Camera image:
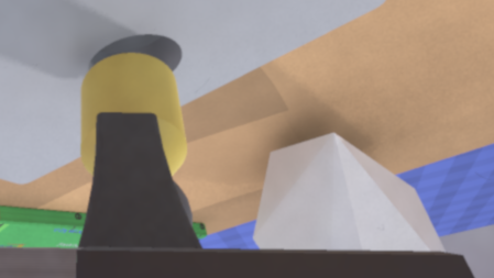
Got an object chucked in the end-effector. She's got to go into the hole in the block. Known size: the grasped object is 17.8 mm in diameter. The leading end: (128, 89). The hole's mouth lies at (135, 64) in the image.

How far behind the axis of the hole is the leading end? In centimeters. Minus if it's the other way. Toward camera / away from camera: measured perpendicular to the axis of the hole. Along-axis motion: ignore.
-0.05
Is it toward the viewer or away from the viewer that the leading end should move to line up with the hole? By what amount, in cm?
Away, 0.05 cm
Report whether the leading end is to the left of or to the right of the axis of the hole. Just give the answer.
Left
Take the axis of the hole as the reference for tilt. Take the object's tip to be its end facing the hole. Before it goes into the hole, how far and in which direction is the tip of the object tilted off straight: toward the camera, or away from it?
18.2° away from the camera
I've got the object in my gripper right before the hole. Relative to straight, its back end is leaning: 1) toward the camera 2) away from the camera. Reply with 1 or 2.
1
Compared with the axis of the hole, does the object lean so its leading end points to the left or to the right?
Right
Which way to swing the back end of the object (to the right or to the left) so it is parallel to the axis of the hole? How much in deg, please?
Right, 4.7°
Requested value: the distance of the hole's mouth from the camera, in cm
11.2 cm
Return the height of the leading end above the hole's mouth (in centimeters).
0.54 cm
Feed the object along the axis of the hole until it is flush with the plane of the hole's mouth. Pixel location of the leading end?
(123, 65)
